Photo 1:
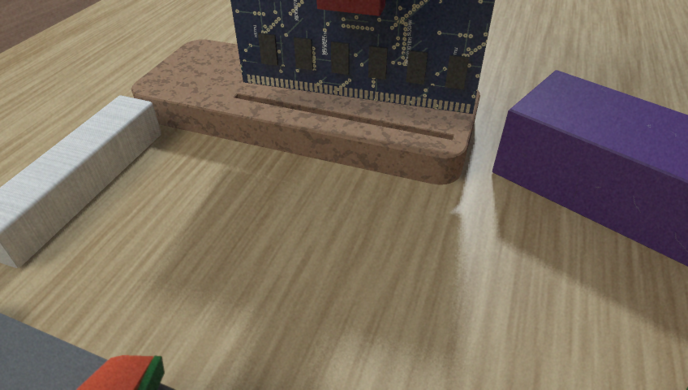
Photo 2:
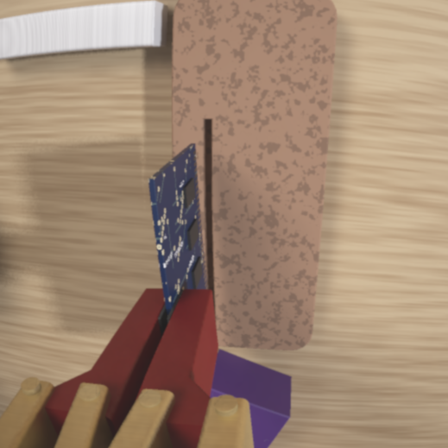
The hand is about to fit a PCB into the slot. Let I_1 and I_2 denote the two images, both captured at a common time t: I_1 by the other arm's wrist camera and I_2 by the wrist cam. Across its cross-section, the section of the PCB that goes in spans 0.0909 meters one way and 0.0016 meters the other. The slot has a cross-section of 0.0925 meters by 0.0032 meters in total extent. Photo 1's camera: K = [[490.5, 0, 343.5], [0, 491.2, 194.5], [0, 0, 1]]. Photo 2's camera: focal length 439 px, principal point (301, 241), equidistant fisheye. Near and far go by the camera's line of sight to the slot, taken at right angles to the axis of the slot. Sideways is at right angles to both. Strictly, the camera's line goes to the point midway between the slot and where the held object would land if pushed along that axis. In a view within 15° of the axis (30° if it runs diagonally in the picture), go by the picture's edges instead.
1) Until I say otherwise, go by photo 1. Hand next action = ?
Twist the PCB 3.4° clockwise, as seen from its rear end. Move the PCB 0.0057 m to the left and 0.0022 m further from the camera. Then slide it straight in.
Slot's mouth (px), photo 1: (338, 115)
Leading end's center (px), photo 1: (352, 96)
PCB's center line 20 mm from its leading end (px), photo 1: (353, 47)
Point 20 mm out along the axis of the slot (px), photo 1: (337, 69)
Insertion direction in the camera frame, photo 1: [0.00, 0.73, 0.68]
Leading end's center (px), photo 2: (203, 264)
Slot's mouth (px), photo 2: (208, 238)
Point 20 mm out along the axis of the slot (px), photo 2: (197, 261)
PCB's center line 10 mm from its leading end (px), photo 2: (198, 276)
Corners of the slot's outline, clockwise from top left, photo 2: (203, 121), (211, 121), (216, 334), (208, 334)
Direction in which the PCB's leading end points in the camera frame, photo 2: [-0.02, -0.39, 0.92]
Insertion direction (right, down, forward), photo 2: [0.00, -0.40, 0.92]
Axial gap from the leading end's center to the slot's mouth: 0.0099 m
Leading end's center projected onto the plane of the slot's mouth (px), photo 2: (208, 252)
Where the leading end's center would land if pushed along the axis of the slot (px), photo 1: (352, 118)

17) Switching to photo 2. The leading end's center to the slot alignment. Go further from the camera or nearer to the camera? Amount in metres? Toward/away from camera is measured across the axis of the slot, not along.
0.0057 m nearer

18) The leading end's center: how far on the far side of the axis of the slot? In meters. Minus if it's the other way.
0.0057
